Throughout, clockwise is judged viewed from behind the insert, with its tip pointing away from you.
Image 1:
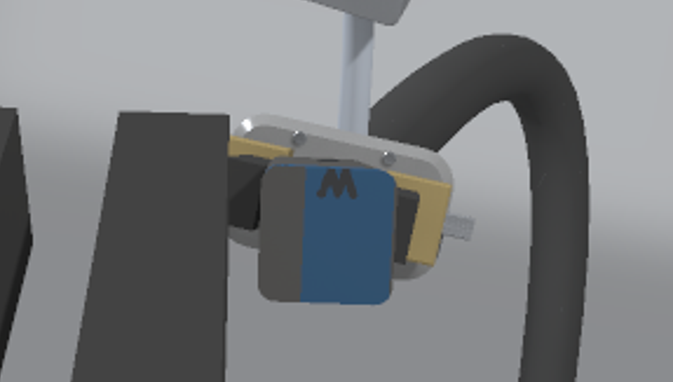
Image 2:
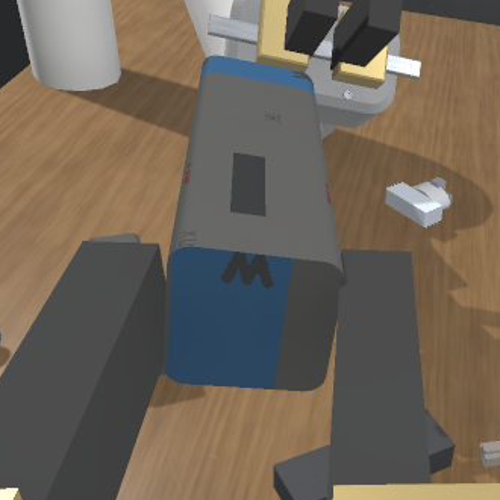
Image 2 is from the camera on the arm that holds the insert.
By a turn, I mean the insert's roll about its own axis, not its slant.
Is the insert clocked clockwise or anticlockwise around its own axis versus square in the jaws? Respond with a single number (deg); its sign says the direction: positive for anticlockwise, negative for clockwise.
-10
